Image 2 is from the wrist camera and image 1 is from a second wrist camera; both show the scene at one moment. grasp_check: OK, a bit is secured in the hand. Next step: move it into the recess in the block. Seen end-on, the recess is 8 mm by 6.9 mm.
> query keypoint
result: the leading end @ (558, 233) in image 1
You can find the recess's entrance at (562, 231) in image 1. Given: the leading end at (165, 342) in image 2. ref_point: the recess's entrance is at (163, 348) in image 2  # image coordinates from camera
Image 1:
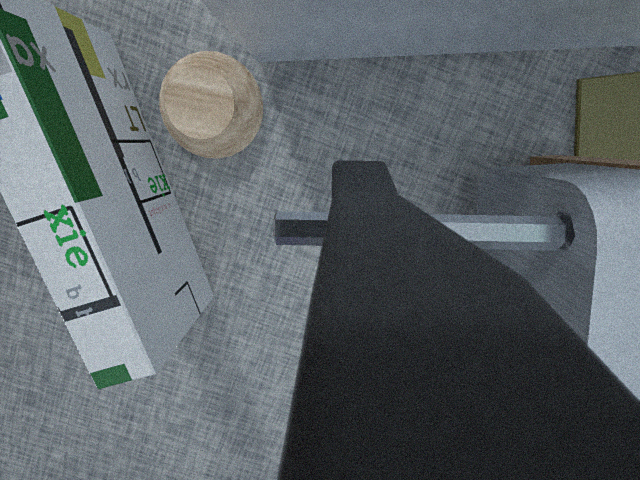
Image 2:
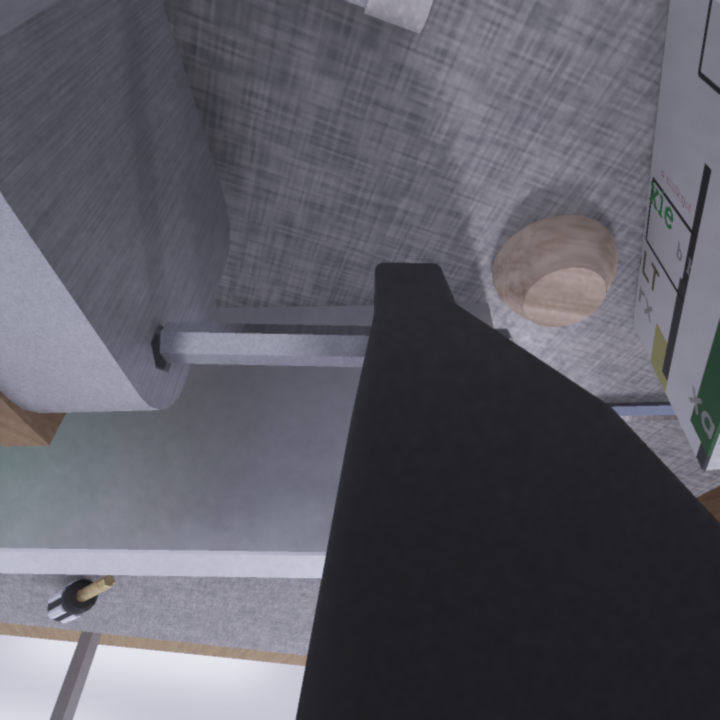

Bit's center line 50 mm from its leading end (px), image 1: (335, 229)
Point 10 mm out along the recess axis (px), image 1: (516, 233)
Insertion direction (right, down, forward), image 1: [1.00, -0.06, -0.04]
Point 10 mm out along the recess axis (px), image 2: (215, 346)
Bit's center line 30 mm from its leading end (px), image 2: (325, 345)
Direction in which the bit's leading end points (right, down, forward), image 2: [-1.00, -0.02, 0.02]
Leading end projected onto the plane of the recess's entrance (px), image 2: (163, 342)
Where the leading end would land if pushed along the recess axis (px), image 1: (560, 233)
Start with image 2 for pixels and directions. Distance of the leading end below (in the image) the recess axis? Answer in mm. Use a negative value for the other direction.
-1.1
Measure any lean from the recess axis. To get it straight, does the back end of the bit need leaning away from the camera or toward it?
Toward the camera
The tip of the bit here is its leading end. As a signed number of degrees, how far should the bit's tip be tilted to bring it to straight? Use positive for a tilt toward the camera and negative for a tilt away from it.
-3.4°
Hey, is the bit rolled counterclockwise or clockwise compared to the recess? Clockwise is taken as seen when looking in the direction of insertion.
Clockwise
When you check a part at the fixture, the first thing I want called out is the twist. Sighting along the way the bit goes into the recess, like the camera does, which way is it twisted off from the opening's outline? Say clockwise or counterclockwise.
clockwise
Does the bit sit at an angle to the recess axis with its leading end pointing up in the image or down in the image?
Up
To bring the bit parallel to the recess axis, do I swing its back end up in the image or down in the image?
Up
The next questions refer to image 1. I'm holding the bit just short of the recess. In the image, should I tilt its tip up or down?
Up
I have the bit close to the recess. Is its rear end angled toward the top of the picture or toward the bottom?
Top
